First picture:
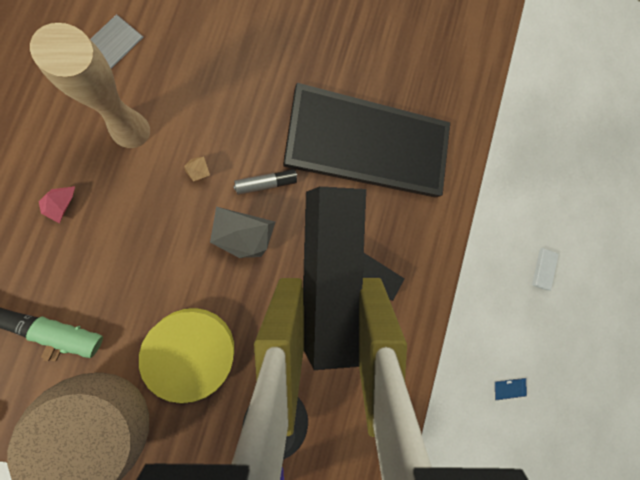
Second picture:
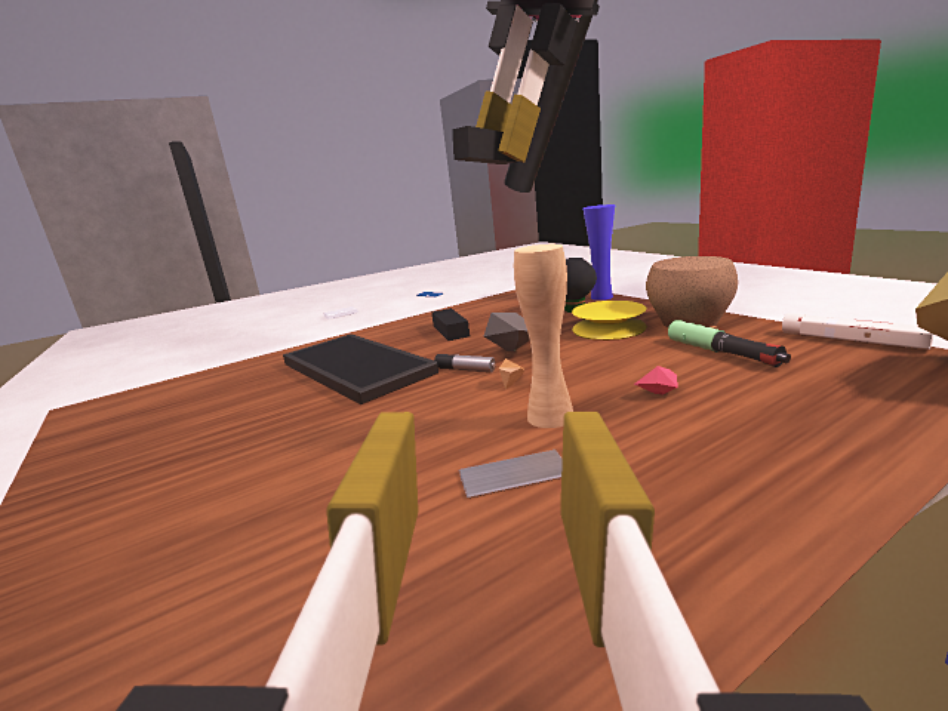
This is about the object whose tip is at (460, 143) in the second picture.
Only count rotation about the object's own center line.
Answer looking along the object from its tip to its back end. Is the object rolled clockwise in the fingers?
No

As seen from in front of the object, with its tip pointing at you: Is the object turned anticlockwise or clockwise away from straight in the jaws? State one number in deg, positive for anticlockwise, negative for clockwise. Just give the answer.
+16

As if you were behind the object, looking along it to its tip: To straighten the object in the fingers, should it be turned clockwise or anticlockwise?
Anticlockwise
